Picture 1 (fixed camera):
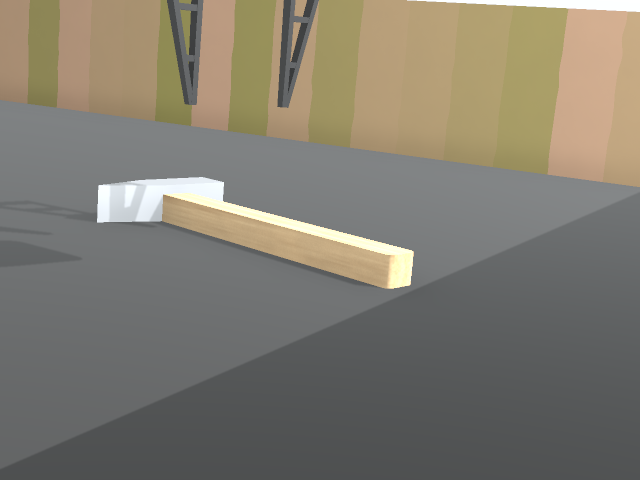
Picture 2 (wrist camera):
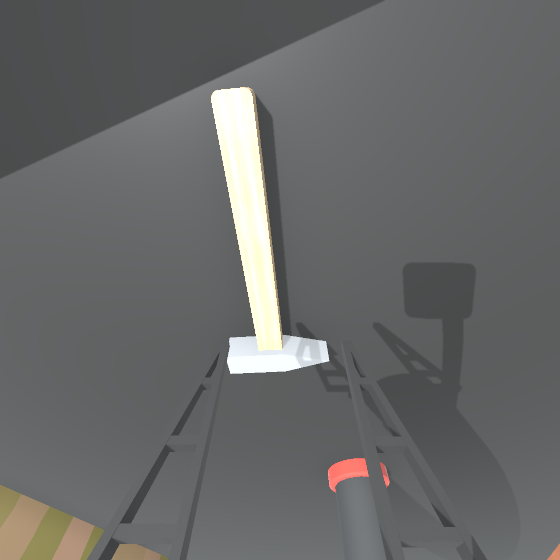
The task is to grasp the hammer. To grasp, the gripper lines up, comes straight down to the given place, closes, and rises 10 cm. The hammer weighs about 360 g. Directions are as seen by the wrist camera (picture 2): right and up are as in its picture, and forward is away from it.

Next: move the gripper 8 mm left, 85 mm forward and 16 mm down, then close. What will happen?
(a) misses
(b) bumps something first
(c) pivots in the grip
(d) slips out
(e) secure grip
a

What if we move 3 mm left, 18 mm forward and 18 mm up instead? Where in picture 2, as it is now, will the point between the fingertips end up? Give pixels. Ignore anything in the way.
[279, 306]

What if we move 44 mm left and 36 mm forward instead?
[219, 331]

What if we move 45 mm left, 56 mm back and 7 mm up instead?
[155, 361]

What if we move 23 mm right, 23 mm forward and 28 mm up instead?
[320, 290]

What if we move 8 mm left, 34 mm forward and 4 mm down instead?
[272, 338]

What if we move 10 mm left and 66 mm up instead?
[267, 222]

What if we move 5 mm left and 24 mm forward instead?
[276, 334]

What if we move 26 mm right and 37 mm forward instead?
[322, 330]
